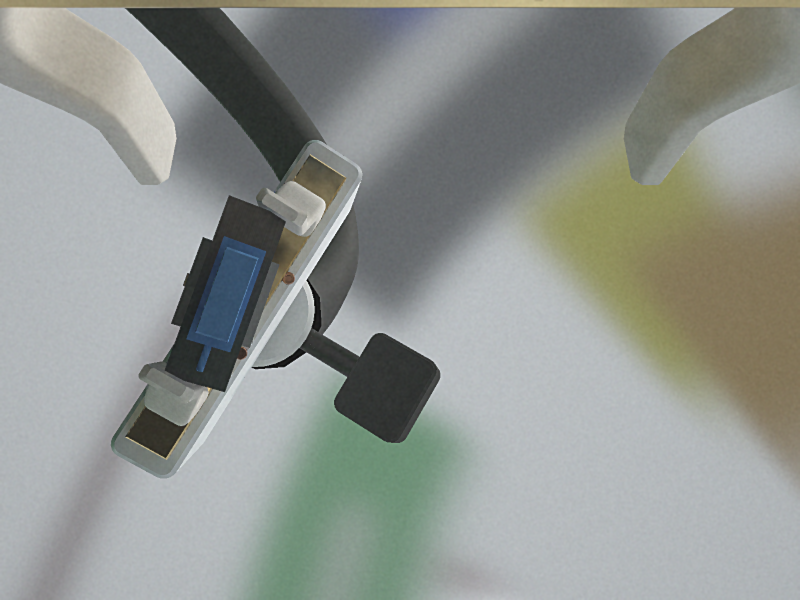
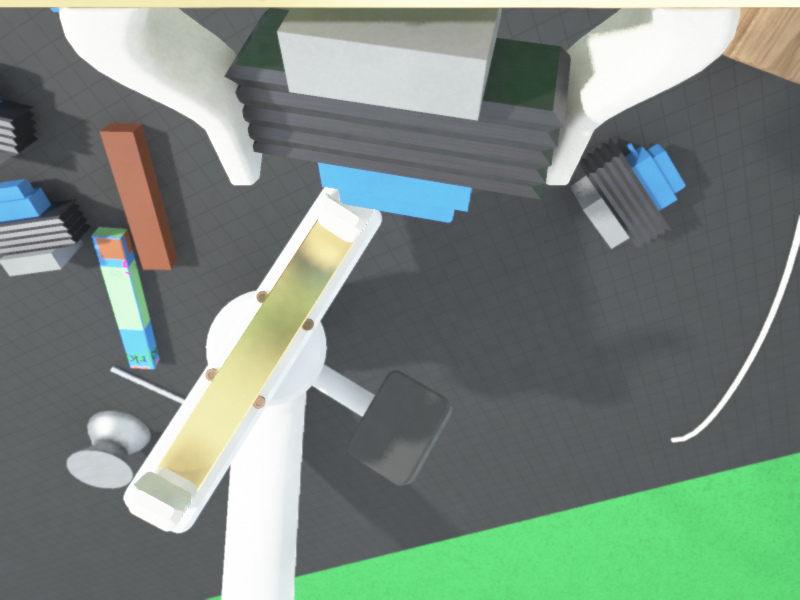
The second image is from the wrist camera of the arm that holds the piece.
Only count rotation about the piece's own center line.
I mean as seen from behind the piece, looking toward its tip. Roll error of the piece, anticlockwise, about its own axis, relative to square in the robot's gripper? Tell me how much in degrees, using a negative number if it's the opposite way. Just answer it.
-12.8

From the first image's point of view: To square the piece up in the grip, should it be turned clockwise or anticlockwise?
Clockwise
